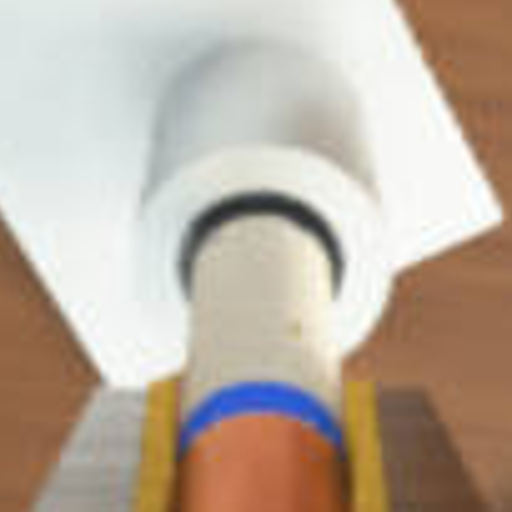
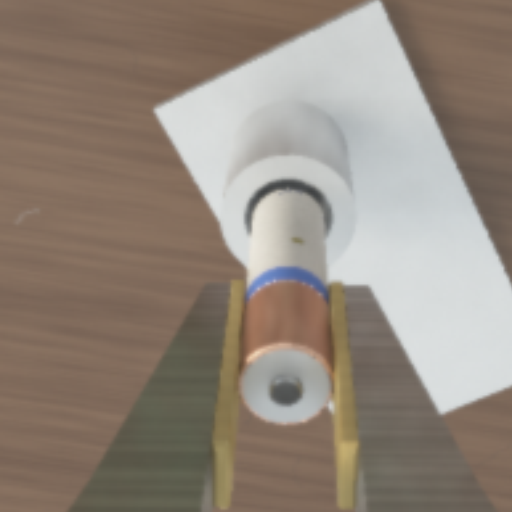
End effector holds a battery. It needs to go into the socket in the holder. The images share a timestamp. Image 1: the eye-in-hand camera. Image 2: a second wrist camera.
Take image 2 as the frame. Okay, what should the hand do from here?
It's lined up and straight, so push it straight in.

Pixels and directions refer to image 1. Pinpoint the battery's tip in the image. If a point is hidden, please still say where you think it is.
[260, 275]

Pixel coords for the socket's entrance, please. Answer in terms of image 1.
[260, 267]

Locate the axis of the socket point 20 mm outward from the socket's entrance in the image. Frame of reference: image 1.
[260, 399]

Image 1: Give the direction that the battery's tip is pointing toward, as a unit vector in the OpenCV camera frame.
[0.00, -0.35, 0.94]

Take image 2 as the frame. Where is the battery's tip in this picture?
[288, 221]

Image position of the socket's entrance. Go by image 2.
[288, 218]

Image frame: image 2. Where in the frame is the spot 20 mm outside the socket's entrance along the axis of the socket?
[287, 280]

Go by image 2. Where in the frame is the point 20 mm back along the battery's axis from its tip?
[287, 283]

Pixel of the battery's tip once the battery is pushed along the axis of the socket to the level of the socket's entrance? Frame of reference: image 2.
[288, 218]

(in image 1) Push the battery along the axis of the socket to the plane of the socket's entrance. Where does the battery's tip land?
[260, 269]
